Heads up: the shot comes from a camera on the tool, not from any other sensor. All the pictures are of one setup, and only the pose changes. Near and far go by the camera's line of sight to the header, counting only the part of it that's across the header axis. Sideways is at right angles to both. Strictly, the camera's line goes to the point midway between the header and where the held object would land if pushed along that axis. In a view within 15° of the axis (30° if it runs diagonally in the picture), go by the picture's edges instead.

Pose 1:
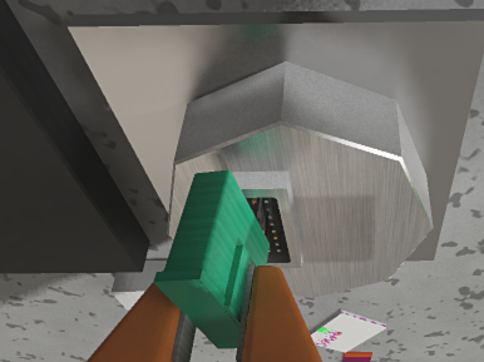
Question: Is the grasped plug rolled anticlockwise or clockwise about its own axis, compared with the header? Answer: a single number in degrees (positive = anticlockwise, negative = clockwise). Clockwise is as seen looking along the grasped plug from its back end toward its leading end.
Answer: 10
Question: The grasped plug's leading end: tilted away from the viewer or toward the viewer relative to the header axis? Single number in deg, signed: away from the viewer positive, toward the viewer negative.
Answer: 1
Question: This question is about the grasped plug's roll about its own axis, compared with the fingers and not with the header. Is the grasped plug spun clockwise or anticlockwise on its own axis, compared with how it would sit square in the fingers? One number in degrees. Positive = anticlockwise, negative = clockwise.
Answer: 10
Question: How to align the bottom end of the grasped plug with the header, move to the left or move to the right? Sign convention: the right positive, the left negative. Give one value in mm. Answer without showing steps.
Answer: 7
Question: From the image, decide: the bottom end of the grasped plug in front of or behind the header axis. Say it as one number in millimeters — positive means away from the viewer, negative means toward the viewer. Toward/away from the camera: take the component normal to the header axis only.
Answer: -7
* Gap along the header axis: 1 mm

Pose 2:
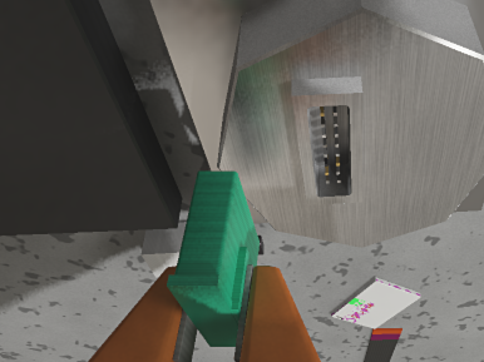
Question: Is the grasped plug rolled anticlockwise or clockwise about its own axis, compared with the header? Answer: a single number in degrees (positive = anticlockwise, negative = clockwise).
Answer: 0
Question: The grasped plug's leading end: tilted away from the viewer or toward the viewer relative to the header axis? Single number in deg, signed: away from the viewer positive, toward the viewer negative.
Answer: -3
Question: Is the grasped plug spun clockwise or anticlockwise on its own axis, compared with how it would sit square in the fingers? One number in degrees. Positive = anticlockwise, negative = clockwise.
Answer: 0
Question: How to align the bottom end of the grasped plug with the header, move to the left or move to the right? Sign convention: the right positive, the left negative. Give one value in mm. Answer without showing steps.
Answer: 20
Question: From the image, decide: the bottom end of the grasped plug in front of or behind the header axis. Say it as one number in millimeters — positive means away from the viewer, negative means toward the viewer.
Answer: 9
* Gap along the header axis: 8 mm

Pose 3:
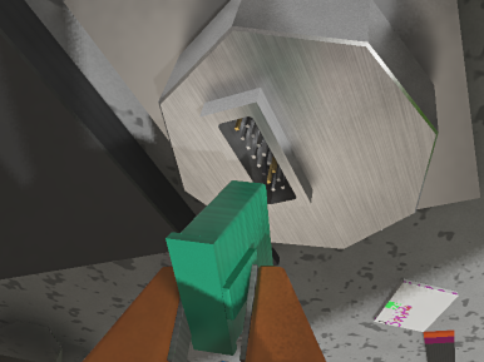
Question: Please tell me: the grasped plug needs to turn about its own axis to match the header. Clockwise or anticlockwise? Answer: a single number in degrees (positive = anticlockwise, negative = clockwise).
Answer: 17
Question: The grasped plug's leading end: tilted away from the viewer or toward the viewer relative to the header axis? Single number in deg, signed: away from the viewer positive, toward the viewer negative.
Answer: 15
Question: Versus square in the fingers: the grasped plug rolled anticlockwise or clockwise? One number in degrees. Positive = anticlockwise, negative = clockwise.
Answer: -2
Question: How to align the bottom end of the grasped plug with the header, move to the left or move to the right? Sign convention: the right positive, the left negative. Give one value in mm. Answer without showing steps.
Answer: -2
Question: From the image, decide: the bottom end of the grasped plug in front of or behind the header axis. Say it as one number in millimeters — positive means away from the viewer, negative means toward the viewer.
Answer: 6
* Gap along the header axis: 14 mm

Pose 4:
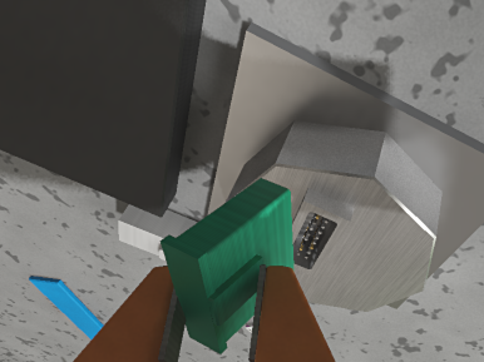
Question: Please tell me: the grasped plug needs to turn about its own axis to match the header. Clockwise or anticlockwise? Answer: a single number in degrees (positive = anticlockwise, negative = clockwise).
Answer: -23
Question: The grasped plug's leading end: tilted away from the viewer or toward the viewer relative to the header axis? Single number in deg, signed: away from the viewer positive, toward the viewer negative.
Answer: 4
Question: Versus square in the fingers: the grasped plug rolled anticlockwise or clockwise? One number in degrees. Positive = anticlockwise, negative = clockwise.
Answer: -5
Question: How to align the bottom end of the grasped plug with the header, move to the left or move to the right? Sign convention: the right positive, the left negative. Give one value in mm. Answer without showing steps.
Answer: 8
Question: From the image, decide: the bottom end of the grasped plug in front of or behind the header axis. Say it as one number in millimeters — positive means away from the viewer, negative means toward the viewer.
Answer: -22
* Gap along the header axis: 18 mm

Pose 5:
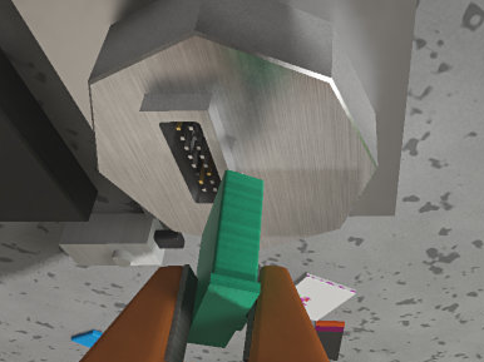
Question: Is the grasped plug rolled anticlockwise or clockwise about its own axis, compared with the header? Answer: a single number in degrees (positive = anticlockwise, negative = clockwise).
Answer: -27
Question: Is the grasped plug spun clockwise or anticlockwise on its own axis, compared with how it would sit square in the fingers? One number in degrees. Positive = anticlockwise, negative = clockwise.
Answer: -27
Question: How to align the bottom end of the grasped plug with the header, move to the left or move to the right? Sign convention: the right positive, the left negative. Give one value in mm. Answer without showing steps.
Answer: -8
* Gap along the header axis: 10 mm

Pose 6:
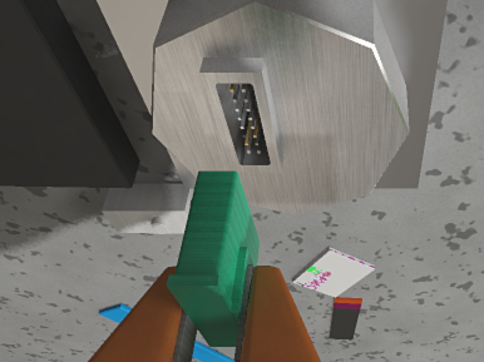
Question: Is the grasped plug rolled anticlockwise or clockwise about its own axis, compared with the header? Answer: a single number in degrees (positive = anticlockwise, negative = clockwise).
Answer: 0
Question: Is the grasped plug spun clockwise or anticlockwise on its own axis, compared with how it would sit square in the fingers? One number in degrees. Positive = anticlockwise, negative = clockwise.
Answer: 0
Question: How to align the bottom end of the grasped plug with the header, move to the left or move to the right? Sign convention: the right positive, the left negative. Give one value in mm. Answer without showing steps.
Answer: 0
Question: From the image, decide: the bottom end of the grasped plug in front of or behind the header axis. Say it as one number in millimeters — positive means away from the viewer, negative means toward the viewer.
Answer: 0
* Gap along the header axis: 24 mm
